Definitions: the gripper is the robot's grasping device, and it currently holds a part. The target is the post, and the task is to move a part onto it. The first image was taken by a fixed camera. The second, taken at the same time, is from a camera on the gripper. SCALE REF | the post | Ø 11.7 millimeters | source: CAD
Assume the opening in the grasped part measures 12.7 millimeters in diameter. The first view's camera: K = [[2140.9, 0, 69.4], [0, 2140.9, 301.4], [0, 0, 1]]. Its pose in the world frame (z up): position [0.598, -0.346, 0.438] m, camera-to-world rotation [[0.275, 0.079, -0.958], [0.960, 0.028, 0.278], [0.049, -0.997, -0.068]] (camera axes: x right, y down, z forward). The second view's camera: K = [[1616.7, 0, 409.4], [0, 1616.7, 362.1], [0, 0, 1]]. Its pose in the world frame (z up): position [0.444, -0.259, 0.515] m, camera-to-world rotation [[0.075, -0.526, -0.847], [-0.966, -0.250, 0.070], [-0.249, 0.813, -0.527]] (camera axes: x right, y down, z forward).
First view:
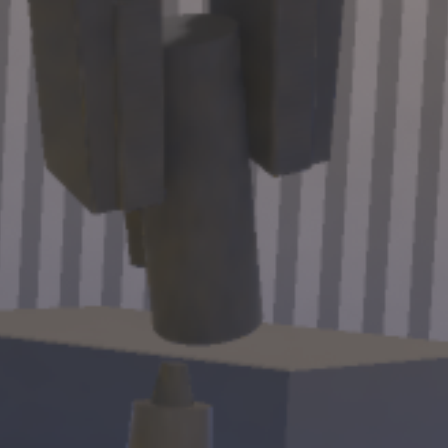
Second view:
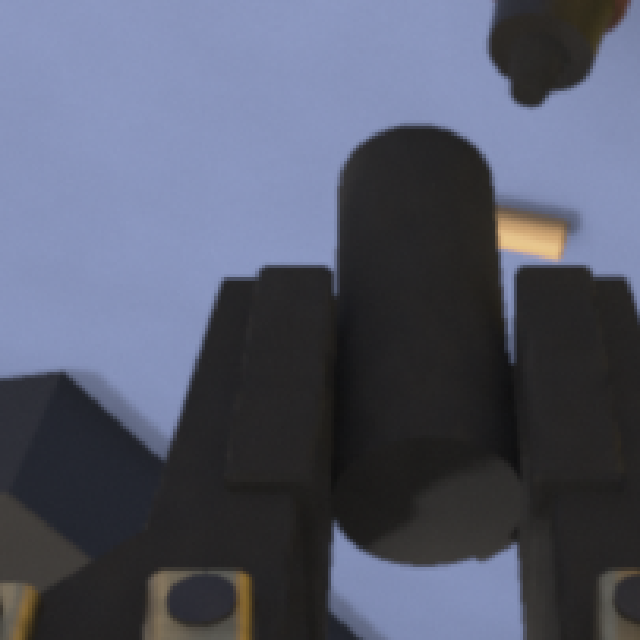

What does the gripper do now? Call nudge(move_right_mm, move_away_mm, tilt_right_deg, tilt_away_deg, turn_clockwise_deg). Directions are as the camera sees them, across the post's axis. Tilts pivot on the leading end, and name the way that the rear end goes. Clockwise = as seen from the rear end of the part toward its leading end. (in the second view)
nudge(7.7, -12.7, -12, 17, 0)
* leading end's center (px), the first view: (207, 323)
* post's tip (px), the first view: (174, 363)
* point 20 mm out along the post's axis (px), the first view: (182, 213)
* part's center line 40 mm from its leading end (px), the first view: (181, 47)
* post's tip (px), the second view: (527, 95)
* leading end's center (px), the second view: (415, 187)
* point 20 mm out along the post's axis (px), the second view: (479, 260)
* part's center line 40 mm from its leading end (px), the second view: (426, 482)
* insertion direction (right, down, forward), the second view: [0.25, -0.81, 0.53]
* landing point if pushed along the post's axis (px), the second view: (426, 153)
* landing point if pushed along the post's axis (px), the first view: (206, 355)

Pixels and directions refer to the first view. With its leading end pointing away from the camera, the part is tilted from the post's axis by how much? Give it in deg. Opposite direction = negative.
19

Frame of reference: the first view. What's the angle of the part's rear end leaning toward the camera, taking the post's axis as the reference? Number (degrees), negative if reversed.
19
